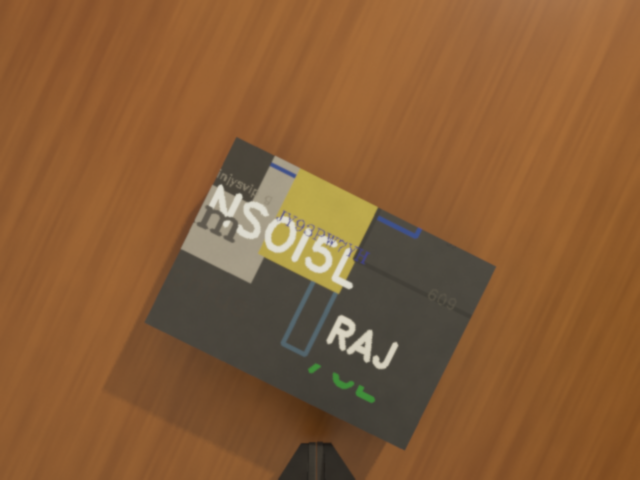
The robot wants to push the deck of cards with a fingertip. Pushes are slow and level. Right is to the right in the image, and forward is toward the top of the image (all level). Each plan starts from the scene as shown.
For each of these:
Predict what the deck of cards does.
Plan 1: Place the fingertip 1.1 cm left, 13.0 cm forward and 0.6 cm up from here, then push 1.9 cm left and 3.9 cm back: It slides, and turns counterclockwise by about 10° (seen from above).
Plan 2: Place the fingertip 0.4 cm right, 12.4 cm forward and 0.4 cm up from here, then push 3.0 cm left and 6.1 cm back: It slides, and turns counterclockwise by about 35° (seen from above).
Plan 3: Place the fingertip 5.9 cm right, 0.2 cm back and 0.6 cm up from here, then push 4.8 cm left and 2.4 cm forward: It slides, and turns clockwise by about 15° (seen from above).
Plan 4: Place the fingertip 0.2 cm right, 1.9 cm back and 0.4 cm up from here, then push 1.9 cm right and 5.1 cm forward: It slides, and turns counterclockwise by about 20° (seen from above).
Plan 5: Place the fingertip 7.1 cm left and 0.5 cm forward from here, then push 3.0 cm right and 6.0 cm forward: It slides, and turns clockwise by about 25° (seen from above).
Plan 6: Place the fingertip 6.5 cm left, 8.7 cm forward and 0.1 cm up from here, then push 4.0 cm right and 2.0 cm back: It slides along with almost no turn.
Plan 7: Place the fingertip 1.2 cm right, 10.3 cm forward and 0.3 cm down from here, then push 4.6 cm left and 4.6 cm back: It slides, and turns counterclockwise by about 45° (seen from above).
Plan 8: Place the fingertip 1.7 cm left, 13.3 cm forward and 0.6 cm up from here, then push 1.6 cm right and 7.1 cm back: It slides, and turns counterclockwise by about 20° (seen from above).
